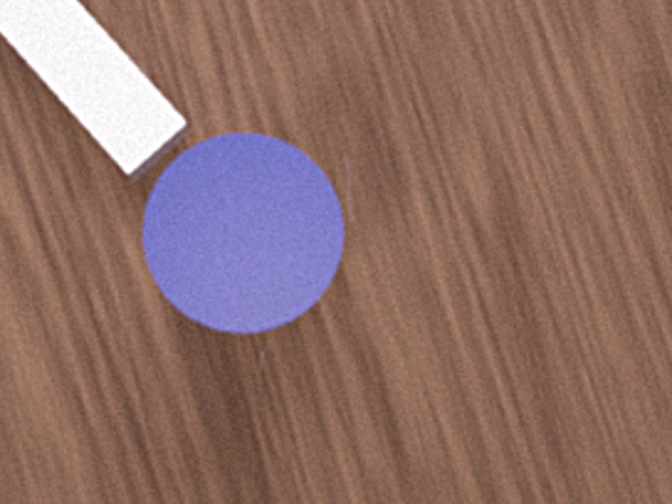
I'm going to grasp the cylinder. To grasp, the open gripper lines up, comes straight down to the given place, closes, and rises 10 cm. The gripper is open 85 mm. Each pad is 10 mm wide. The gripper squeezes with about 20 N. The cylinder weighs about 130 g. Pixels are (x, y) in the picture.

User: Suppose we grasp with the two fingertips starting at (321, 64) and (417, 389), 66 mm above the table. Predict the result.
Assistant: The fingers miss it, and close on air.
